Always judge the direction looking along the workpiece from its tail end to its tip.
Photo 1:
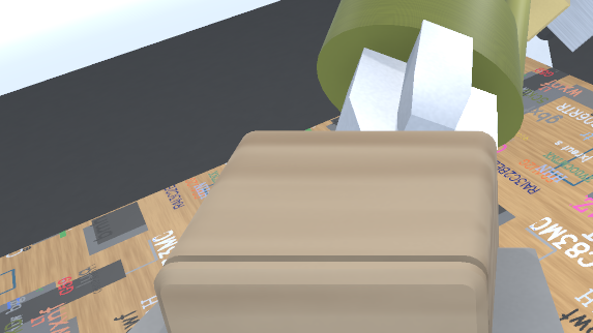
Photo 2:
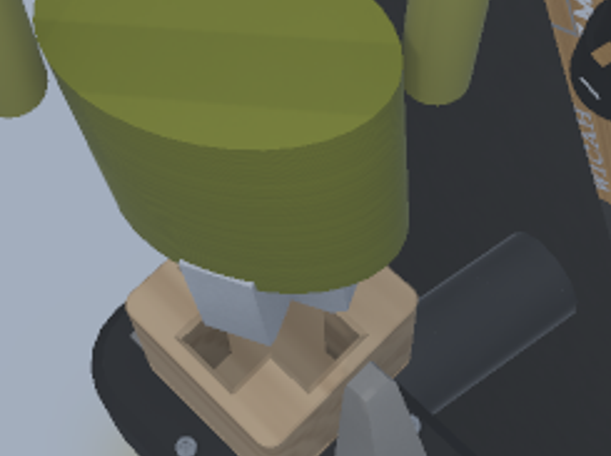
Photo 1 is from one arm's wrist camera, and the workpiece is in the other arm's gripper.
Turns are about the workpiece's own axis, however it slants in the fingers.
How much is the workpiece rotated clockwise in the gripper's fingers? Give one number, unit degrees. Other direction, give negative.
+23
